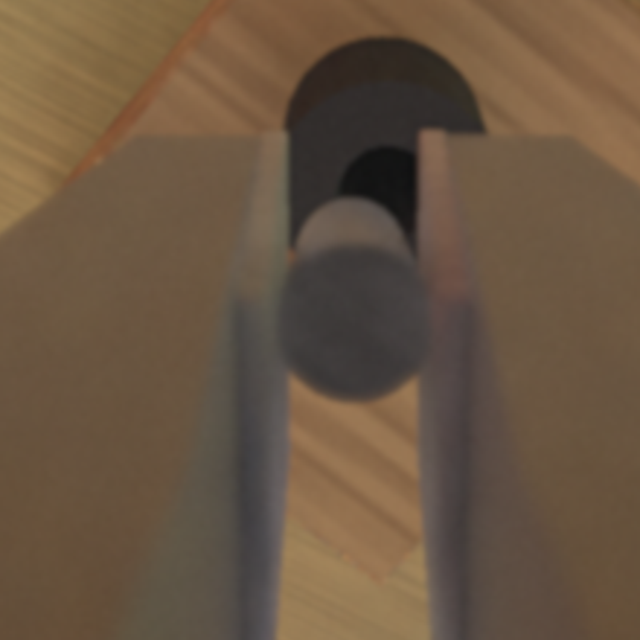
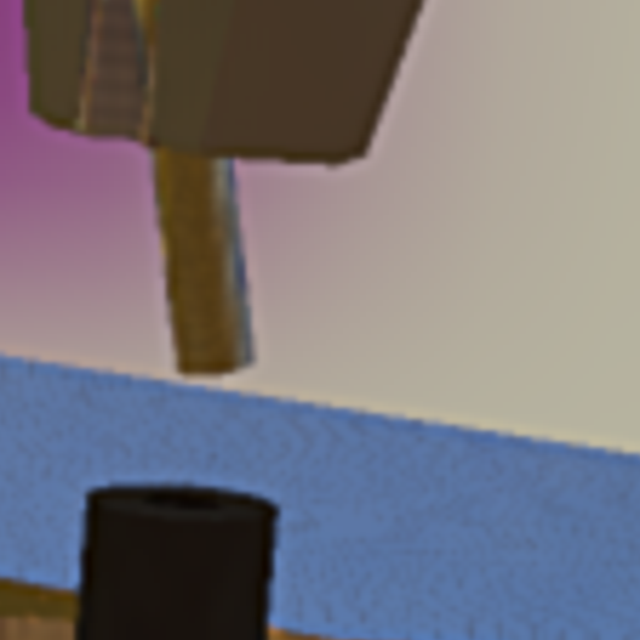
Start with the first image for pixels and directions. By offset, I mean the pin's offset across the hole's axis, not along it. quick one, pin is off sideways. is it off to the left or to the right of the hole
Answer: to the left
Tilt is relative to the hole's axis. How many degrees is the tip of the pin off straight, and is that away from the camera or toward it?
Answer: 14°, away from the camera
